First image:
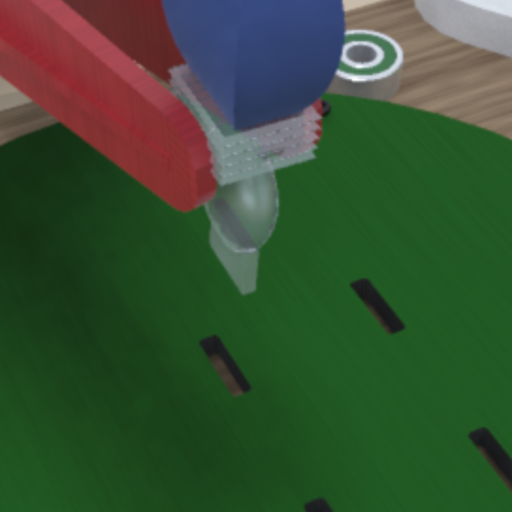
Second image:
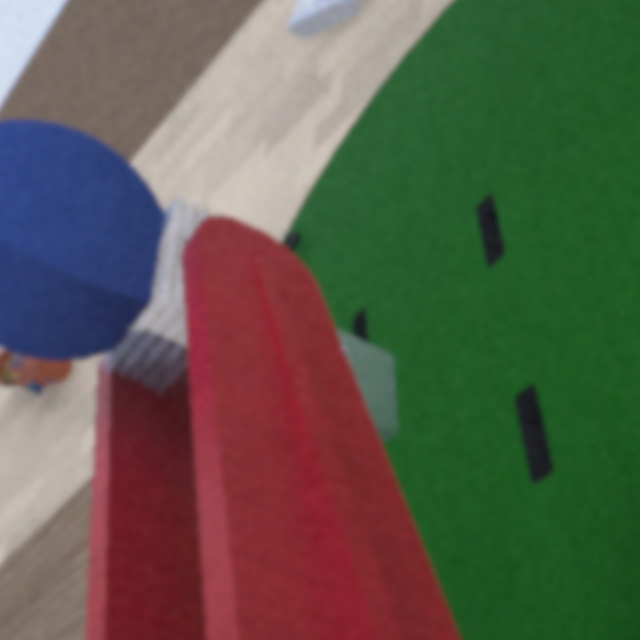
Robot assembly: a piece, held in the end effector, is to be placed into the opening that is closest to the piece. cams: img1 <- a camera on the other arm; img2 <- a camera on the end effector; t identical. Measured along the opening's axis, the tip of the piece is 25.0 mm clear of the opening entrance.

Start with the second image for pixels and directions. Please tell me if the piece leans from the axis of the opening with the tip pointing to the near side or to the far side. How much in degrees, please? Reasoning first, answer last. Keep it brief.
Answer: Tip at [390, 397]
50 mm back along its center line: [95, 262]
If it were straight, that would be at [101, 260]
The difference has a component of 4.7 px to the far side
At about 1.83 px/mm, that's 4.7 / 1.83 = 2.6 mm
Its tail end leans asin(2.6 / 50) = 3° that way, so its tip points to the near side
Final answer: Near side, 3°
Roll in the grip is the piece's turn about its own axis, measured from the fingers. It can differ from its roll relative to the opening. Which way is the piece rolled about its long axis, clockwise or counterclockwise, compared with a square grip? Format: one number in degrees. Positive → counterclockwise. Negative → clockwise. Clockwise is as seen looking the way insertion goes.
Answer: -11
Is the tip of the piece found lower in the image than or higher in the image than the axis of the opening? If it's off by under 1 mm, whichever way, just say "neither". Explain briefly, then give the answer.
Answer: Tip at [390, 397], opening at [533, 432]
Gap along the axis ≈ 25.0 mm
Pushed straight in, it lands at [520, 459]
Its miss has a component of 29.9 px toward the bottom of the picture
Scale that way ≈ 6.4 px/mm
Offset = 29.9 / 6.4 = 4.7 mm
Final answer: Lower
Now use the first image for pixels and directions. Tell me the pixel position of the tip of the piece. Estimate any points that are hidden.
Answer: [232, 268]
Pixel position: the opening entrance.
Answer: [224, 364]
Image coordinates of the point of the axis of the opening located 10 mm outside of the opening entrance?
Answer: [224, 334]
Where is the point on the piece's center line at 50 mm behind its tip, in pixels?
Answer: [246, 53]
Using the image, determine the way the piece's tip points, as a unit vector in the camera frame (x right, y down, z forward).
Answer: [-0.03, 0.59, 0.80]
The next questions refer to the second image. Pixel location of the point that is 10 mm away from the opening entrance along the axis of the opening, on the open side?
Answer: [482, 407]
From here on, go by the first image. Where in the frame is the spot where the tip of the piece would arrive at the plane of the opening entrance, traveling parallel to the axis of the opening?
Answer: [232, 349]
